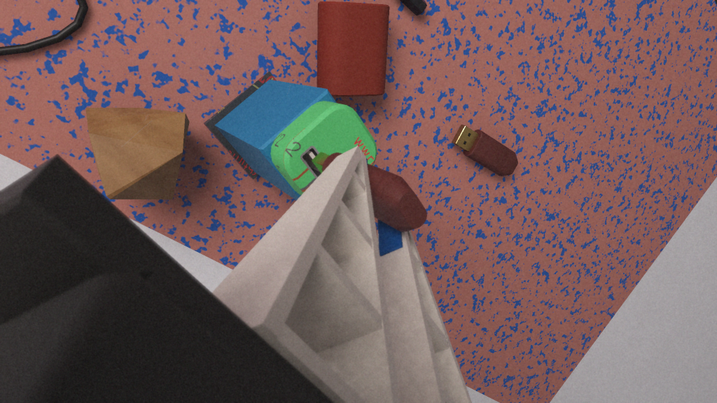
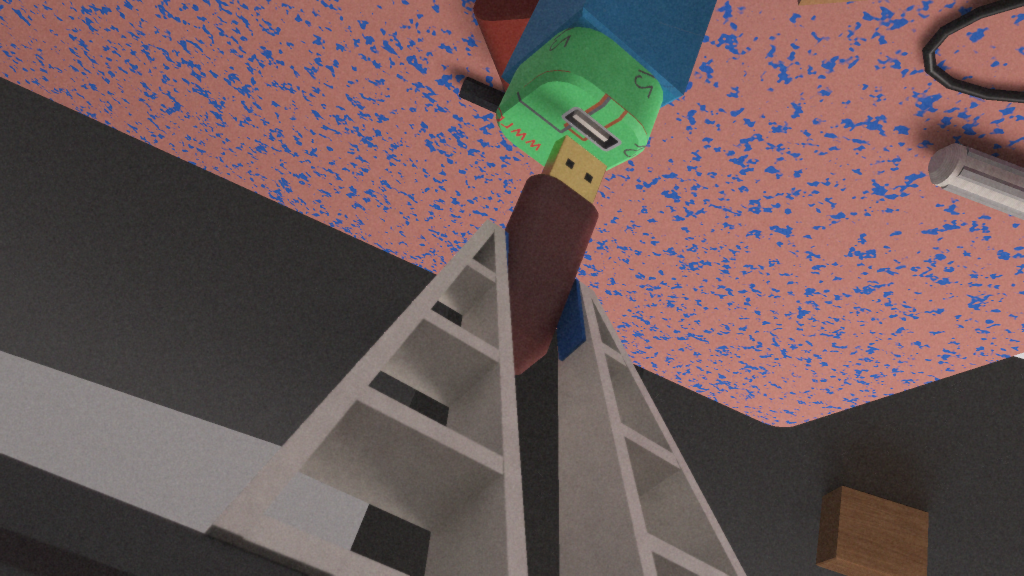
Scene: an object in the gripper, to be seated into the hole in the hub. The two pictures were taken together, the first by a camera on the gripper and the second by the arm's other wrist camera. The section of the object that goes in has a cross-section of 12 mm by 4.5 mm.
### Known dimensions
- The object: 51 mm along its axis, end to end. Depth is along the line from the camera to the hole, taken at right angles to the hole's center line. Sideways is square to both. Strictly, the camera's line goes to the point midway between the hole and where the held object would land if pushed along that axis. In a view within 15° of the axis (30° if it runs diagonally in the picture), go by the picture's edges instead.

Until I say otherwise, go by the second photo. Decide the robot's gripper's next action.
It's lined up and straight, so slide it straight in.
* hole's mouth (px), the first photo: (317,165)
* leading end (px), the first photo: (325,168)
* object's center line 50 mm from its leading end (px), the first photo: (411,209)
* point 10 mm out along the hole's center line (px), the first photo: (329,171)
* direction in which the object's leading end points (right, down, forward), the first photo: [-0.49, -0.26, 0.83]
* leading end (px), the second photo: (581,153)
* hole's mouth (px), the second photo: (591,129)
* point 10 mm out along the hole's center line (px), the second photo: (577,164)
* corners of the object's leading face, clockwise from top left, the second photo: (554,141), (566,133), (608,165), (595,172)
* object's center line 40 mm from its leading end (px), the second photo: (516,312)
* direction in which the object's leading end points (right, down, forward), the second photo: [0.36, -0.85, 0.39]
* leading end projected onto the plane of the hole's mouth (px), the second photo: (591,129)
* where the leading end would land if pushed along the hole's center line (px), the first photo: (317,164)
